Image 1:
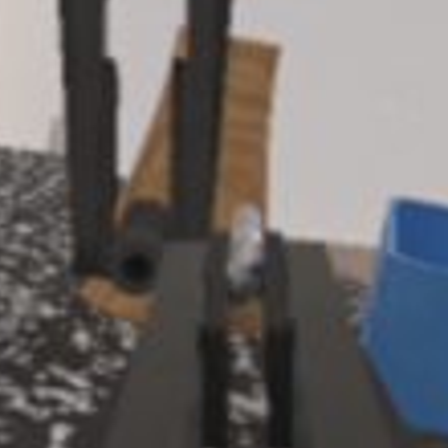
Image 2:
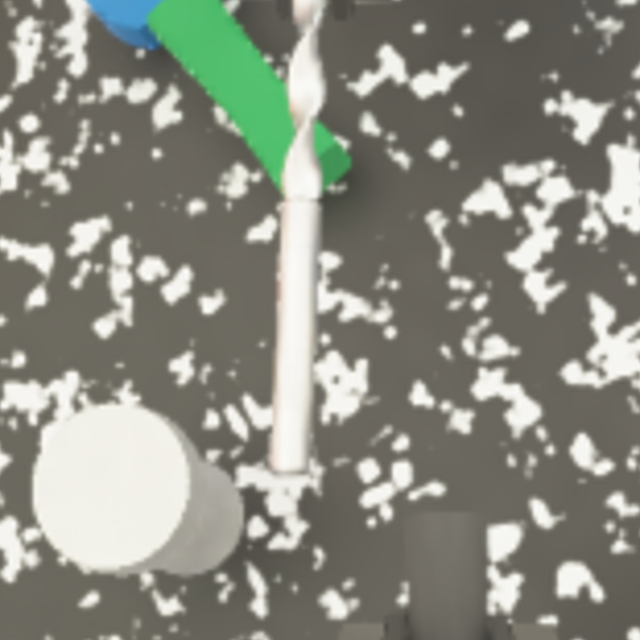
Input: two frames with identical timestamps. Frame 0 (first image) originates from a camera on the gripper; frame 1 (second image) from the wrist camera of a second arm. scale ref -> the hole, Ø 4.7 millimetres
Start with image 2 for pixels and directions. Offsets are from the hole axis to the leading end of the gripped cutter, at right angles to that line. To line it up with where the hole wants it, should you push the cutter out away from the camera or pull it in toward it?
Push out
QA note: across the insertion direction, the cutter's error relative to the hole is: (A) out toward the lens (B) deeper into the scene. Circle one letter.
A
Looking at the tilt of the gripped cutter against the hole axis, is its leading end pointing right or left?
left
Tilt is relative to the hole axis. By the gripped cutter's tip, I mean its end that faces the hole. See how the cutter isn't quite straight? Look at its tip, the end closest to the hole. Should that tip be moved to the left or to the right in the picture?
Right
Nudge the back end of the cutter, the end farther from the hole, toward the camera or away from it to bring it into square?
Away from it
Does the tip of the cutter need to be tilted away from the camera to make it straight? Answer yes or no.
no
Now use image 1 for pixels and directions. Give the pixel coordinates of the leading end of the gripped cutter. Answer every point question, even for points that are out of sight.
[246, 218]
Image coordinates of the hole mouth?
[137, 268]
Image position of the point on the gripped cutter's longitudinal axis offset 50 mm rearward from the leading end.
[246, 269]
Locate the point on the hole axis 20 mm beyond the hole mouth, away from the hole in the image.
[131, 297]
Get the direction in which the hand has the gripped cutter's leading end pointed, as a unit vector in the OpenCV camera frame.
[0.03, -0.11, 0.99]
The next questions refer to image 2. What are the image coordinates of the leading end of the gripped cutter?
[289, 475]
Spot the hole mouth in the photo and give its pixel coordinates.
[448, 518]
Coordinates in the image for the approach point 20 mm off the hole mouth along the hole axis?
[448, 345]
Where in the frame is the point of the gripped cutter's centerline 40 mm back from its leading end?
[305, 108]
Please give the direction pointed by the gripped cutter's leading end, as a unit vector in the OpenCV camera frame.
[-0.04, 1.00, -0.05]
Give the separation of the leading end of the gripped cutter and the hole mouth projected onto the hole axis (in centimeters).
0.32 cm
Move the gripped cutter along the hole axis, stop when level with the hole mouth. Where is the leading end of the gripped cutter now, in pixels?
[289, 504]
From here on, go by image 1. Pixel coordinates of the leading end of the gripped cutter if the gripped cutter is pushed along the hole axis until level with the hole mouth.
[245, 215]
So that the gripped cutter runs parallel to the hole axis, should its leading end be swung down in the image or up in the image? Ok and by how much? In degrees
up, 3°
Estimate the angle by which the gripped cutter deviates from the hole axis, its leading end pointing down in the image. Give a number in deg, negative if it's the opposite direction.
3
